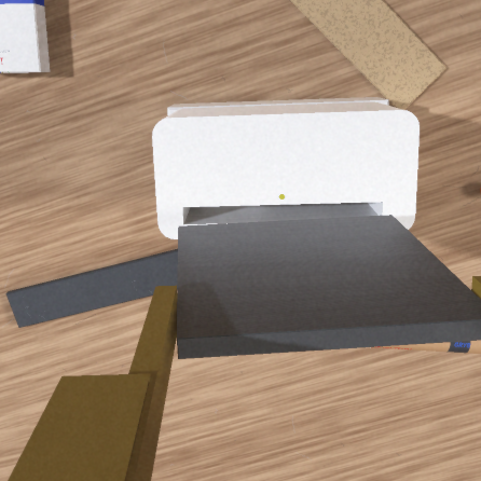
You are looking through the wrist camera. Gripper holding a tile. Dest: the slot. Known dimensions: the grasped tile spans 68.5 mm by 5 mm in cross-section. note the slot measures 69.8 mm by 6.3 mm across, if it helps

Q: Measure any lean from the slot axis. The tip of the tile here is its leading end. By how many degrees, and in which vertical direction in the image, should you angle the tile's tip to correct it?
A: 4° down
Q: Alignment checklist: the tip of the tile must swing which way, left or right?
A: right
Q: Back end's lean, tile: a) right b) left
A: a
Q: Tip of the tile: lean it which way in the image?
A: Right
